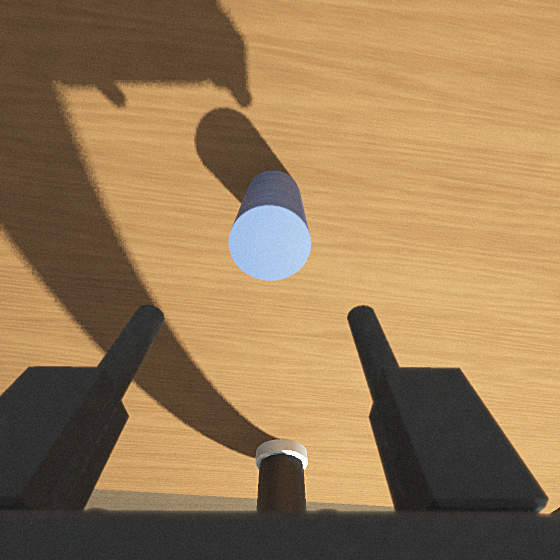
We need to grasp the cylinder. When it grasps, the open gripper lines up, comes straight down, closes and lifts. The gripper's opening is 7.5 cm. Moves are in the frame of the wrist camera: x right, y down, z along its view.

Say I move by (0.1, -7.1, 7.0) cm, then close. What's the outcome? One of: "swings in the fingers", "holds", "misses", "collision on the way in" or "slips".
slips
